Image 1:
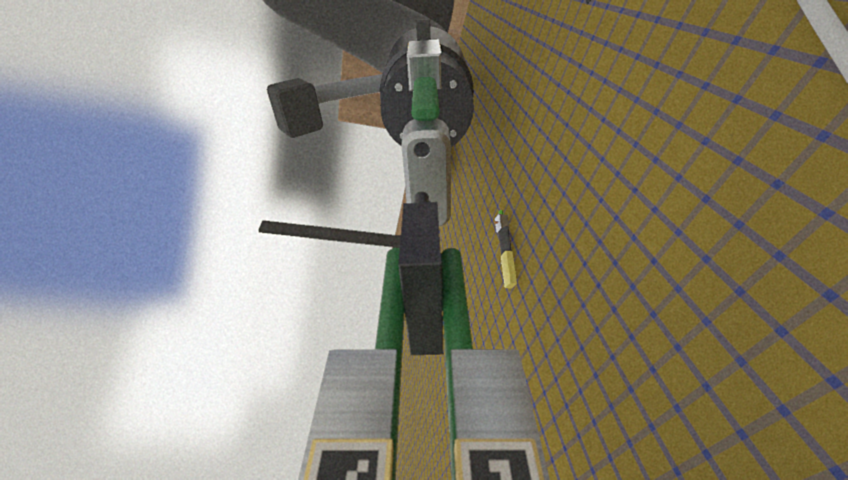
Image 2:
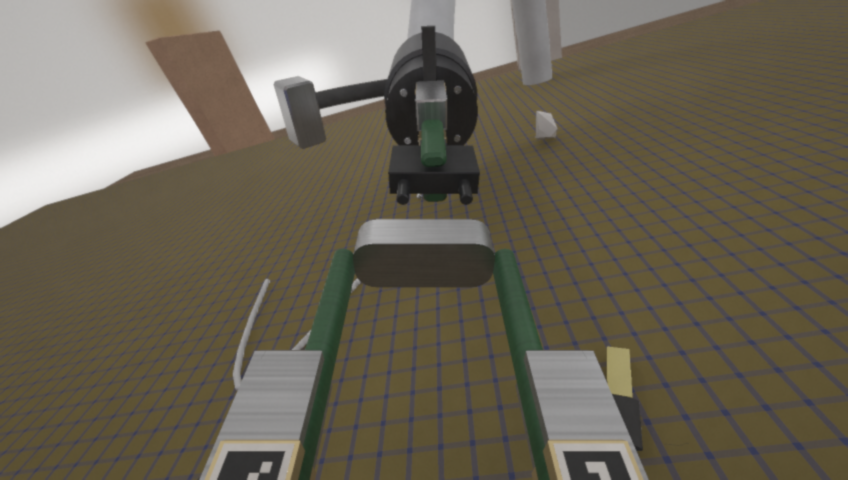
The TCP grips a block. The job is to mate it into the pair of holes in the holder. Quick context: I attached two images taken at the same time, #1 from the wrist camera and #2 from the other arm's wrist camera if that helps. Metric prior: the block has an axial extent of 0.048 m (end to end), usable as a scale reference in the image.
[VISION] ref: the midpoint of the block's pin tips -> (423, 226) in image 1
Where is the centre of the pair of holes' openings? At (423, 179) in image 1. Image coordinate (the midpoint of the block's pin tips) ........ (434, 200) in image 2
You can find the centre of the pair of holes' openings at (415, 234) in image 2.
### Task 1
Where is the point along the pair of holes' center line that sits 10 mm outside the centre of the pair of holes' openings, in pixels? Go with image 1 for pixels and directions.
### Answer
(423, 190)

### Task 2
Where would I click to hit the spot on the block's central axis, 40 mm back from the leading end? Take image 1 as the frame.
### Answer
(423, 297)

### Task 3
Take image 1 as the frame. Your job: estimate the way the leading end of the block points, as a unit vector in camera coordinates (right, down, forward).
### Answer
[0.00, -0.62, 0.78]

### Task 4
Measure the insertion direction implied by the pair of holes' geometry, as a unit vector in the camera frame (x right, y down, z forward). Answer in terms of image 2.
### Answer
[0.00, 0.62, -0.78]

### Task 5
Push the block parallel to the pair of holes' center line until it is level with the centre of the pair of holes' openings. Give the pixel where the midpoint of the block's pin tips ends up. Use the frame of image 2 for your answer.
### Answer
(436, 233)

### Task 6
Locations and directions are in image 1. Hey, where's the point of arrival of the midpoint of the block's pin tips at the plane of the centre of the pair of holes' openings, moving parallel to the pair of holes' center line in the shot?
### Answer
(423, 195)

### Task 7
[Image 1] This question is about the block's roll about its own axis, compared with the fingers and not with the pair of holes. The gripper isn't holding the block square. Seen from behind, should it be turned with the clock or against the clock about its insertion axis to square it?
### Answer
It should be turned with the clock.

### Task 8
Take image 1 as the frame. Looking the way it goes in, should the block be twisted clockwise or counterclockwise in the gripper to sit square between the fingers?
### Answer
It should be twisted clockwise in the gripper.

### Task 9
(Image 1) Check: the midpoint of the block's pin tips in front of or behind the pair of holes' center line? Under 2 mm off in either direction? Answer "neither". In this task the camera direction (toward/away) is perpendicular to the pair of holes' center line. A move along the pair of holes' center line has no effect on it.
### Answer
behind

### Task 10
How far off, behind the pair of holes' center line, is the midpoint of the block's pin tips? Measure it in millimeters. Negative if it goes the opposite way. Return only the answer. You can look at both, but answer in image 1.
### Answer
8

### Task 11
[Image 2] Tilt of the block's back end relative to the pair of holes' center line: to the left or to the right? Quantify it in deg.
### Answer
0.0°
